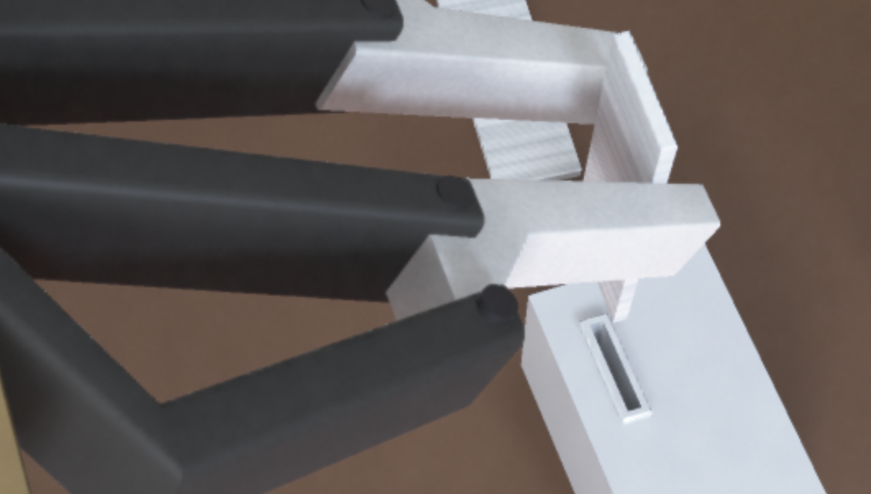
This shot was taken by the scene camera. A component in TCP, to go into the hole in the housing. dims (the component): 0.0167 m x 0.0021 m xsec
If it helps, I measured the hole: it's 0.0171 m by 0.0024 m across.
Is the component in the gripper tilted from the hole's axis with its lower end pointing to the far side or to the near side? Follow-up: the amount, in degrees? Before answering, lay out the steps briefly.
If it were straight, the component would be seen about 31° from end-on
It's seen about 24° from end-on
Its back end leans 31 - 24 = 7° to the near side, so its lower end points to the far side
=> Far side, 7°
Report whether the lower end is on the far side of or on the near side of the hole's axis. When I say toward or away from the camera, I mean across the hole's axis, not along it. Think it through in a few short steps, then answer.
Lower end at (600, 271), hole at (615, 365)
Gap along the axis ≈ 33.1 mm
Pushed straight in, it lands at (582, 374)
Its miss has a component of 14.7 px to the near side
Scale that way ≈ 5.37 px/mm
Offset = 14.7 / 5.37 = 2.7 mm
=> Near side
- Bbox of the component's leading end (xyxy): [574, 220, 626, 323]
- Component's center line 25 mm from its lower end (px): (617, 199)
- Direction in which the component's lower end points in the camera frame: [-0.01, 0.35, 0.94]
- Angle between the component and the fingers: 61°
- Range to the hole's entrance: 32.2 cm
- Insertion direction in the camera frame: [0.00, 0.47, 0.88]
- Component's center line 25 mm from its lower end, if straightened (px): (615, 178)
